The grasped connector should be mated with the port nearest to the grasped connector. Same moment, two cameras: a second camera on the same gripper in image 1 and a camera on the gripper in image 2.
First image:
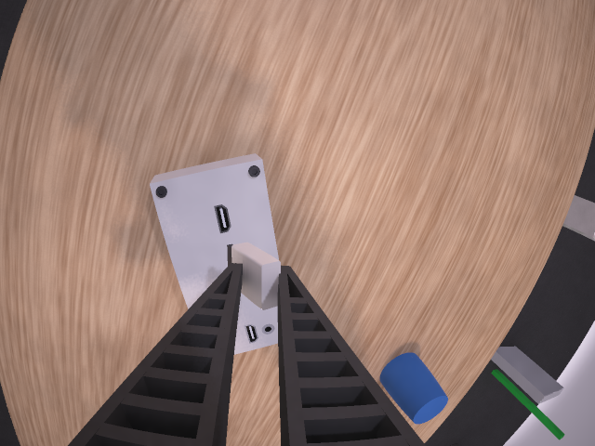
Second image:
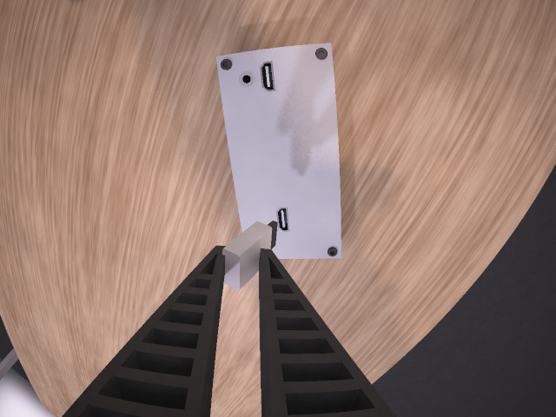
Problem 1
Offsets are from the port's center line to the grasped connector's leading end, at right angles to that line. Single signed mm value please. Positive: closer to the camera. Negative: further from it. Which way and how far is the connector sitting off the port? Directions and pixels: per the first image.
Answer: -8.7
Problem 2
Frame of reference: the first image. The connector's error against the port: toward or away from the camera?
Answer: Away
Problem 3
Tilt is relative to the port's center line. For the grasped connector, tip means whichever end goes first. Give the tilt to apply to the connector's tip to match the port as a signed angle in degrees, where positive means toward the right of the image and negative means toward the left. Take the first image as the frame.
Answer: +20.8°
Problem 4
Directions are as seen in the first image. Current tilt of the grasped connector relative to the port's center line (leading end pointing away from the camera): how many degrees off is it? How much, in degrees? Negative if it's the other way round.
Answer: 0.5
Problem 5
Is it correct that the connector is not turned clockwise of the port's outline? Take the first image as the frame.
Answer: No
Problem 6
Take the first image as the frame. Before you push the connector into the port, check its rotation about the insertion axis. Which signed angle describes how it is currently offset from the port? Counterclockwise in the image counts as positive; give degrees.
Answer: -12.0°
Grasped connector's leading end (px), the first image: [231, 258]
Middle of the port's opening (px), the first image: [223, 218]
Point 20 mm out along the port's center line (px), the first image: [226, 232]
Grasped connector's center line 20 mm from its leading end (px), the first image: [252, 272]
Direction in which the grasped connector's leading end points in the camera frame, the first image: [-0.60, -0.23, 0.76]
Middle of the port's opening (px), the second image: [282, 219]
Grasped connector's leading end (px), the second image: [273, 232]
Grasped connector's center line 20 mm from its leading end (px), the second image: [250, 252]
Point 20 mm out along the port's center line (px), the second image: [277, 236]
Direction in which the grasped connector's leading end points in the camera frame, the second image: [0.49, -0.40, 0.77]
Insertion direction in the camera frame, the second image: [0.16, -0.41, 0.90]
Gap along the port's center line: 31.8 mm
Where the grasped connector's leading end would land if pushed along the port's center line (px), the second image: [282, 206]
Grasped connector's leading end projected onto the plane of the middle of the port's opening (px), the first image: [225, 233]
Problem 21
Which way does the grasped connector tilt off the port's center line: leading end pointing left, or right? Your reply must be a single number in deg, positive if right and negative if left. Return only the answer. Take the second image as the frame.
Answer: 18.9
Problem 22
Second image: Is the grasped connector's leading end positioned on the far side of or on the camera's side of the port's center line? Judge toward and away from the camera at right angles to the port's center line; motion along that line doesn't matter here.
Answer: Camera's side
